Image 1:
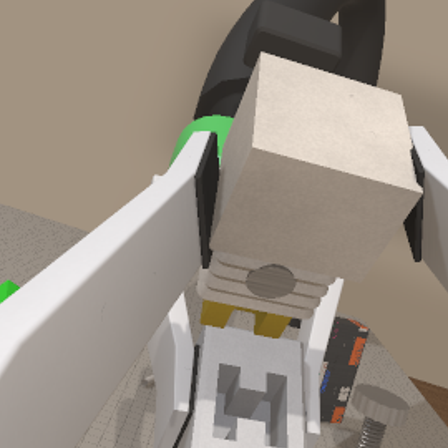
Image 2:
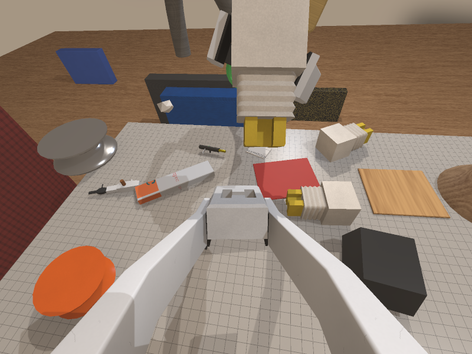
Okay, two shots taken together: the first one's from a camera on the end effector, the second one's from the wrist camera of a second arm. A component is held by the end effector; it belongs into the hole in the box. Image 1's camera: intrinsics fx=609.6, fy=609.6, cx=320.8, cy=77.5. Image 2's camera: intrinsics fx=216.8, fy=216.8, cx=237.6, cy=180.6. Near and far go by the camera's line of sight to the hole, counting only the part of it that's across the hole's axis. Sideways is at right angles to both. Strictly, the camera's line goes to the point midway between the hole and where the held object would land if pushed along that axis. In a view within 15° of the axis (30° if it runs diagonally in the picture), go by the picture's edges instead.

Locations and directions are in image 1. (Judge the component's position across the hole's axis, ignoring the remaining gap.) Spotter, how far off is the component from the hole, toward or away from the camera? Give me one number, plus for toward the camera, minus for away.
-4.3 mm

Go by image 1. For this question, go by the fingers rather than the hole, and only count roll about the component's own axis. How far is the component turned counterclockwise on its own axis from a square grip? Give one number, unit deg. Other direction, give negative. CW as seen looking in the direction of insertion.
0

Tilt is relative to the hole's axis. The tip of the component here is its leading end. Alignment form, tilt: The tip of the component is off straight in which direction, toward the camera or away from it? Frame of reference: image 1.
The tip is off straight by 4° away from the camera.
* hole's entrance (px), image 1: (252, 404)
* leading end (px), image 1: (241, 297)
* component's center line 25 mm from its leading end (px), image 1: (271, 241)
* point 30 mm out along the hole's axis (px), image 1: (289, 343)
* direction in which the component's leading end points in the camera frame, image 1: [-0.37, 0.76, 0.53]
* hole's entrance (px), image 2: (238, 193)
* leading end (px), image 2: (262, 146)
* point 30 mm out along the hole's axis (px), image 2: (238, 146)
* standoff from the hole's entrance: 30.3 mm
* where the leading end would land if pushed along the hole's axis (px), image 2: (261, 197)
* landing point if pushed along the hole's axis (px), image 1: (208, 361)
